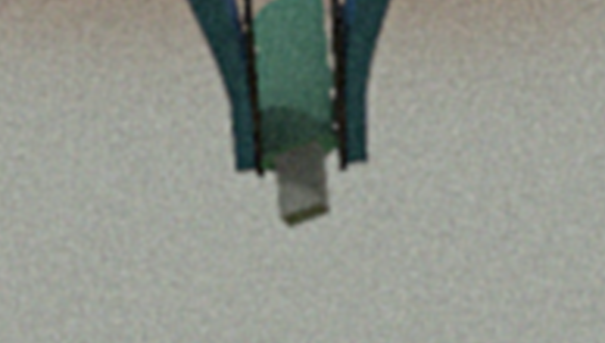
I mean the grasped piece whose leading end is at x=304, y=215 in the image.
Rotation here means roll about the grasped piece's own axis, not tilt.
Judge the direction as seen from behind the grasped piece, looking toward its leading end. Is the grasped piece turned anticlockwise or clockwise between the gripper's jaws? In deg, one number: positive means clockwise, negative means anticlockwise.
25
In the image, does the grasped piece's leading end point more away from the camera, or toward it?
Toward
